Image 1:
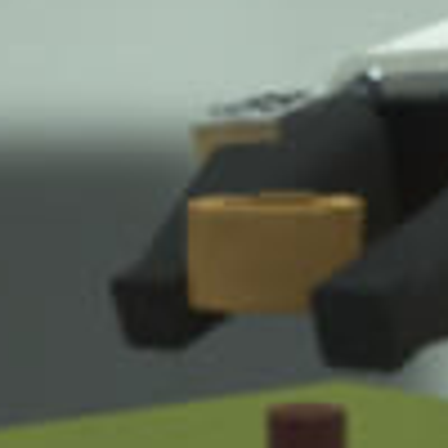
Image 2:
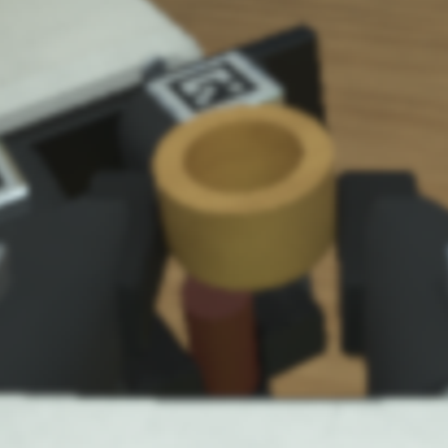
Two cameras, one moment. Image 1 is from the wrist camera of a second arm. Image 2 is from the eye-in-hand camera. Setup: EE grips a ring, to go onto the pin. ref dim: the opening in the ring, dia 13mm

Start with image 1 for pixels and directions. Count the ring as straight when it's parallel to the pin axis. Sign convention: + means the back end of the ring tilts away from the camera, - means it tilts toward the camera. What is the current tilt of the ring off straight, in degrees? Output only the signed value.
-5

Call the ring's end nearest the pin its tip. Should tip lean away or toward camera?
toward

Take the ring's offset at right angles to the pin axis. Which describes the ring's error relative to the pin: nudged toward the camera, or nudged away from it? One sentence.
It's nudged away from the camera.

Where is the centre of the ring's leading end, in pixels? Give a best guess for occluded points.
[275, 299]

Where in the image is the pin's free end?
[306, 410]

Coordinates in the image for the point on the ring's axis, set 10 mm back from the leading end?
[274, 210]

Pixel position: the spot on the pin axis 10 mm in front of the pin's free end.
[306, 319]

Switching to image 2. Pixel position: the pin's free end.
[215, 290]

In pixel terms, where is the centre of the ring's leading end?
[252, 231]

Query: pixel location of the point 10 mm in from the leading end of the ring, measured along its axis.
[243, 161]

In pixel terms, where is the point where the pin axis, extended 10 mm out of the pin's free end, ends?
[208, 234]

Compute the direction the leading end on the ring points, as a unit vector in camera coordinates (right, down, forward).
[0.04, 0.82, 0.57]

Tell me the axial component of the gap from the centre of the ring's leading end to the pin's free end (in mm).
11.8

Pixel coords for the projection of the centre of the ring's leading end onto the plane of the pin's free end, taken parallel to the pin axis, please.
[257, 299]

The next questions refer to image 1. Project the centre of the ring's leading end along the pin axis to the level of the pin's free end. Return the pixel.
[275, 403]
